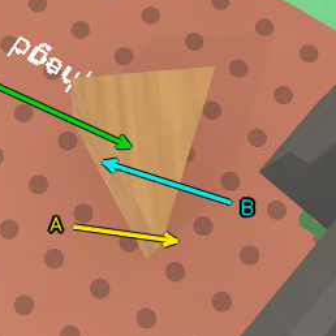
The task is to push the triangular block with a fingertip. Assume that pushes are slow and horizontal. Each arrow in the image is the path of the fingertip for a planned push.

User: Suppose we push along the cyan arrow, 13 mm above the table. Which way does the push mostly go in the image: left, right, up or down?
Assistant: left

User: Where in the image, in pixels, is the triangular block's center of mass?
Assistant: (142, 147)

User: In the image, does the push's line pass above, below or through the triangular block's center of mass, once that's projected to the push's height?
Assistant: Below it

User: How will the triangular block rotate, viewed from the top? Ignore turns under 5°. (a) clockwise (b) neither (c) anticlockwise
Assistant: a
